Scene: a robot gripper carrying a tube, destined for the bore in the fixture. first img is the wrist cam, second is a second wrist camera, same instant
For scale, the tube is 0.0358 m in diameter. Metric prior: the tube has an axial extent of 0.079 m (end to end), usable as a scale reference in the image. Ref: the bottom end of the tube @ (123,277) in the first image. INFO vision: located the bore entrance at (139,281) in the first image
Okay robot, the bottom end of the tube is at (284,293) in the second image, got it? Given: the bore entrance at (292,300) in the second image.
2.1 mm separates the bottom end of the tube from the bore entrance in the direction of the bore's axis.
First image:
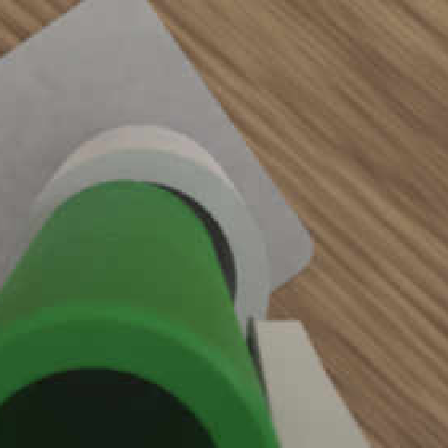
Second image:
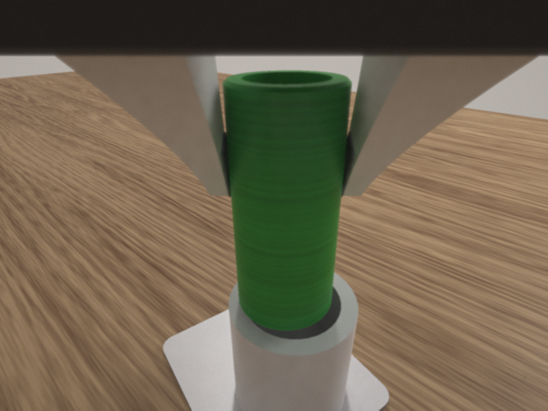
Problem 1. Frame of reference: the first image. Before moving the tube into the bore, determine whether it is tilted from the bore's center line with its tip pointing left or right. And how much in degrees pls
right, 1 deg
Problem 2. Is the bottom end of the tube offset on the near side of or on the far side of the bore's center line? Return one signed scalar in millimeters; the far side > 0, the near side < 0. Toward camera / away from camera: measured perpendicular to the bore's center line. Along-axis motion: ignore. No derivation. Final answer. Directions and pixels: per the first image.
-1.0
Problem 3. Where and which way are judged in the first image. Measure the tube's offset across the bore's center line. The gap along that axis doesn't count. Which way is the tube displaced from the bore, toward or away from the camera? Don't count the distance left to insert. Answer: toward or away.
toward
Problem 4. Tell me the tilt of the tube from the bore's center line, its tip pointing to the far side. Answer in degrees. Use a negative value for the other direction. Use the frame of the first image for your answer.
1
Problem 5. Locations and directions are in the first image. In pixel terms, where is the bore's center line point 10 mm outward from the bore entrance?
(139,297)
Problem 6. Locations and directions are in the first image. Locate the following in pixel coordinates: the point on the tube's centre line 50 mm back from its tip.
(109,385)
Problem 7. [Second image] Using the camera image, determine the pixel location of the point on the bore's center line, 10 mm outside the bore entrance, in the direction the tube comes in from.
(293,280)
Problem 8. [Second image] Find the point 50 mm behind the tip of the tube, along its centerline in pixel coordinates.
(286,174)
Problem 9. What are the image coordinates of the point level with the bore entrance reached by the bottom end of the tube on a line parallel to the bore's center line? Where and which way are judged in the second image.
(284,297)
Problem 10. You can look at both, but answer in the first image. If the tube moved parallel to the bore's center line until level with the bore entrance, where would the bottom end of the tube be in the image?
(123,274)
